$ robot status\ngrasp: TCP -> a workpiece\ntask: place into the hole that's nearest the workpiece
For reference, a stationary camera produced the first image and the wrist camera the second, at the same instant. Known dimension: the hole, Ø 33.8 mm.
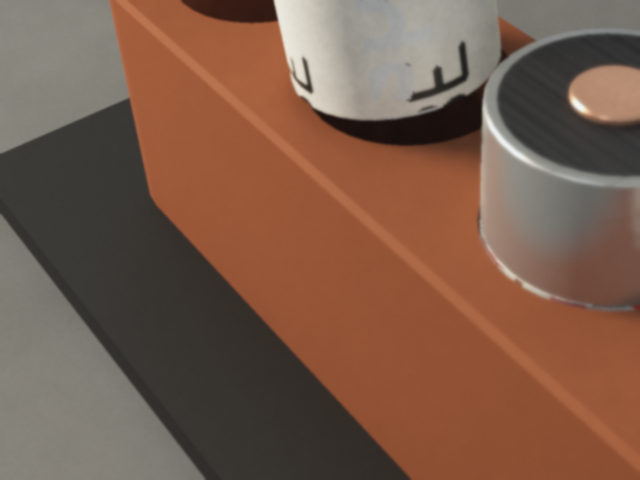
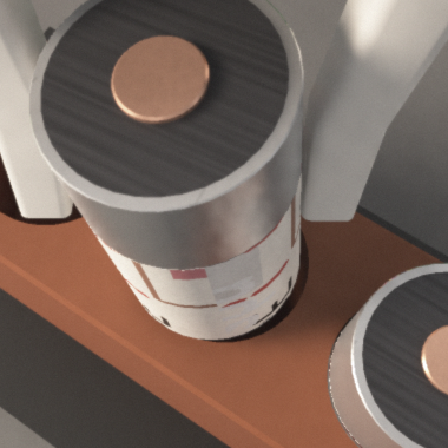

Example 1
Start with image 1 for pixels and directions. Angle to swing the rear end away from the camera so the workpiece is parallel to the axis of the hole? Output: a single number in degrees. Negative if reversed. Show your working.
If it were straight, the workpiece would be seen about 55° from end-on
It's seen about 59° from end-on
Its rear end leans 59 - 55 = 4° further from the camera, so its tip points nearer to the camera
Final answer: -4
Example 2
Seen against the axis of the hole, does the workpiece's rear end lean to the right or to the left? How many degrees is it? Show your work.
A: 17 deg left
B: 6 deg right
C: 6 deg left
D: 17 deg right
Tip at (395, 62)
10 mm back along its center line: (386, 6)
If it were straight, that would be at (393, 7)
The difference has a component of 7.2 px to the left
At about 6.58 px/mm, that's 7.2 / 6.58 = 1.1 mm
Its rear end leans asin(1.1 / 10) = 6° that way, so its tip points to the right
Final answer: C
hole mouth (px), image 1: (410, 79)
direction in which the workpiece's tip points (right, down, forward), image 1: [0.17, 0.77, 0.62]
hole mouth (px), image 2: (222, 258)
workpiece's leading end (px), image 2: (212, 256)
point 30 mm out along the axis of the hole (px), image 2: (229, 199)
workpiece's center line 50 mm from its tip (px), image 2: (174, 128)
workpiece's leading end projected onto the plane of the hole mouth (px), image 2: (212, 262)
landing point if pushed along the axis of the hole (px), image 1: (396, 79)
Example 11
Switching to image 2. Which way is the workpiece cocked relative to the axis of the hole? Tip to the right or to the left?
right
